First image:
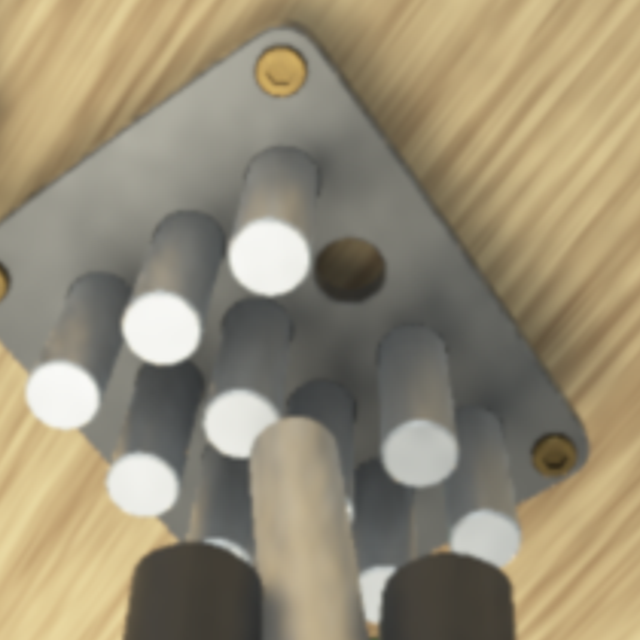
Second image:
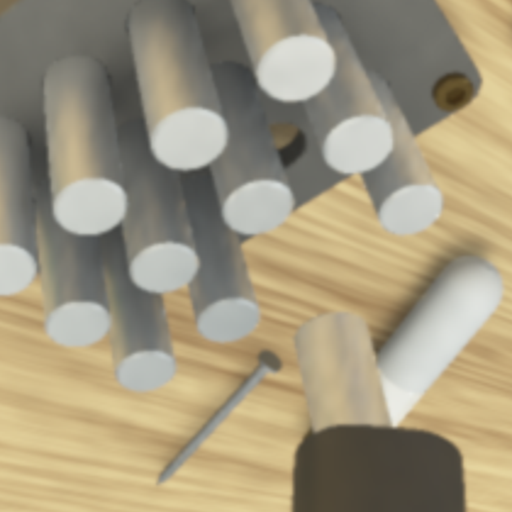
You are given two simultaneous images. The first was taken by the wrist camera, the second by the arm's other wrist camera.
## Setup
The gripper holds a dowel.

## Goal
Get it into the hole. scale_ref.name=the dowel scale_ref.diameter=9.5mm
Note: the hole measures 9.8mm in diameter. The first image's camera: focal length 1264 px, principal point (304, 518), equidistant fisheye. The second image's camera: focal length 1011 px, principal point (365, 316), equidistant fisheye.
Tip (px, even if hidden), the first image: (293, 452)
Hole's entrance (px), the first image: (349, 271)
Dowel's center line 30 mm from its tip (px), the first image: (315, 639)
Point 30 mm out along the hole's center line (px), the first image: (348, 371)
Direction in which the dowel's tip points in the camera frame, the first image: [-0.07, -0.60, 0.80]
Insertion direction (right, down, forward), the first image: [0.04, -0.56, 0.83]
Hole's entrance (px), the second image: (277, 147)
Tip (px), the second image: (330, 331)
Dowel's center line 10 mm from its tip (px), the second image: (345, 398)
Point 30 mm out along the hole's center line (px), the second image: (322, 281)
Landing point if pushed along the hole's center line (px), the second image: (260, 121)
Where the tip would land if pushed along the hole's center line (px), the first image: (307, 291)
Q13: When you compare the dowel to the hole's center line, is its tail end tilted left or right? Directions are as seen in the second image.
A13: Left
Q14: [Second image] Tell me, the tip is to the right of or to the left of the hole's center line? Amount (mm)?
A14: Left, 1.2 mm
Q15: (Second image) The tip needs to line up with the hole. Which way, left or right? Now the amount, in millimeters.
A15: Right, 1.2 mm
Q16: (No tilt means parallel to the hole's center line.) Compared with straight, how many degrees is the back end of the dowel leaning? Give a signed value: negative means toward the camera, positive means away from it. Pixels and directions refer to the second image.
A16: +5°
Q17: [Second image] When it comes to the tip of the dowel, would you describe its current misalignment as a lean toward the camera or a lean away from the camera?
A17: Toward
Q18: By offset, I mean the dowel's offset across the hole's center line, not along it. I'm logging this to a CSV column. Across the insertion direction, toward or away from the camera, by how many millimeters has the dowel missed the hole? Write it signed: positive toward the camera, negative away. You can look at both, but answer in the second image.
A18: 6.4
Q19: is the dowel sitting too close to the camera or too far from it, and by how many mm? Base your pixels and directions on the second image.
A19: too close to the camera, 6.4 mm
